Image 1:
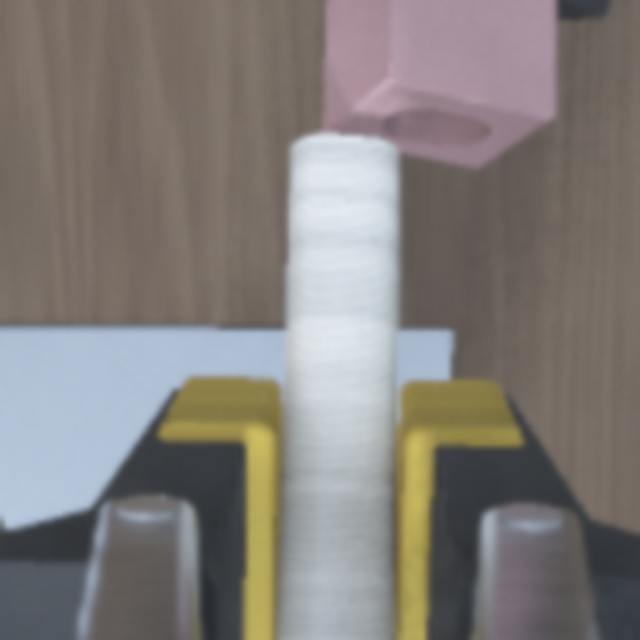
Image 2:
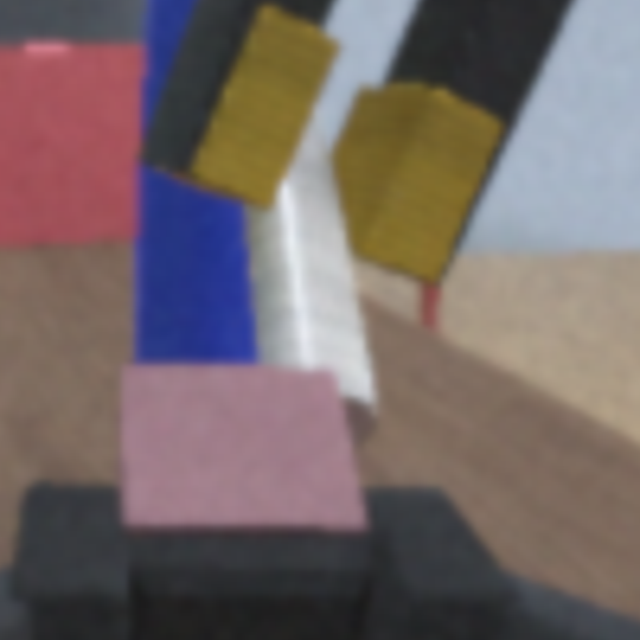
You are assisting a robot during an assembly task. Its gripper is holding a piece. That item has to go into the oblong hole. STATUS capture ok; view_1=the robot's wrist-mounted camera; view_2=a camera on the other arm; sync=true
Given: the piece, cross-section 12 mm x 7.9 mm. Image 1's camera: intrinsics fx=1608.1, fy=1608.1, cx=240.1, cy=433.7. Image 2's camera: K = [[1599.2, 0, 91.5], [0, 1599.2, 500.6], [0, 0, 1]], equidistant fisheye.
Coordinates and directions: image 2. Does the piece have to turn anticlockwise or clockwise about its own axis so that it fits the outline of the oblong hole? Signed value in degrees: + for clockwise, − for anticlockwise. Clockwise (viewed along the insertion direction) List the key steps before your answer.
Across its tip, its midline runs from (267, 405) to (373, 432)
Matched to the oblong hole, that would run from (264, 417) to (377, 420)
So it's rolled about 16° anticlockwise
=> 16
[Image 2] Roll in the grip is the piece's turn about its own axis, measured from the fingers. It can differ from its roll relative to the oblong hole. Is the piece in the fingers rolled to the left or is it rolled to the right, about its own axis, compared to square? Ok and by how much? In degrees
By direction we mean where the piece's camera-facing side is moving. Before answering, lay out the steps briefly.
Across its tip, its midline runs from (267, 405) to (373, 432)
Square in the fingers, that would run from (271, 398) to (369, 439)
So it's rolled about 9° to the left
=> 9 degrees left
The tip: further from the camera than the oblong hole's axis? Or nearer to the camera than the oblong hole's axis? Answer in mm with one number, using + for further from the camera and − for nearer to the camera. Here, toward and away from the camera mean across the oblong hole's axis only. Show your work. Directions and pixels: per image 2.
Image 2: tip at (321, 419), oblong hole at (223, 431)
Image 1: tip at (345, 152), oblong hole at (436, 128)
Let g be the gap along the axis, d the offset away from image 2's camera, and s the offset to the right in image 2
s ≈ 10.0 mm
In image 2 it looks 0.3 mm out along the axis: 0.61 g - 0.79 d + 0.04 s = 0.3
In image 1 it looks 2.6 mm out along the axis: 0.92 g + 0.31 d - 0.26 s = 2.6
Solving: g = 4.5 mm, d = 3.6 mm
=> 3.6
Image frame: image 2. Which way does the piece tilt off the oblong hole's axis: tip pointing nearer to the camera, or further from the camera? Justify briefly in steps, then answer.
Tip at (321, 419)
30 mm back along its center line: (298, 251)
If it were straight, that would be at (292, 266)
The difference has a component of 13.5 px nearer to the camera
At about 7.23 px/mm, that's 13.5 / 7.23 = 1.9 mm
Its back end leans asin(1.9 / 30) = 4° that way, so its tip points further from the camera
=> further
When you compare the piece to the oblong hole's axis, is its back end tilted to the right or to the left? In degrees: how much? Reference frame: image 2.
2 degrees right
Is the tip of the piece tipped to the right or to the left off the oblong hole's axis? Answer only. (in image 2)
left
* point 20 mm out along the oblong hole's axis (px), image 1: (432, 297)
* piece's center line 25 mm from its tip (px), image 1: (340, 365)
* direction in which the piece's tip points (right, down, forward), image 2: [-0.02, 0.69, -0.72]
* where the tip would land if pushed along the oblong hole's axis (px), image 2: (326, 445)
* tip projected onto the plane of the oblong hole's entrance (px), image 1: (346, 115)
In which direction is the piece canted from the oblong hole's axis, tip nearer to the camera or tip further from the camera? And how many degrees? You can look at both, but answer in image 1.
4 degrees further
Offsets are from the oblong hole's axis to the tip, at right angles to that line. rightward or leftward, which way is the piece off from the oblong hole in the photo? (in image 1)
leftward
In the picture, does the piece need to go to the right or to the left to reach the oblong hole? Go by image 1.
It needs to go to the right.
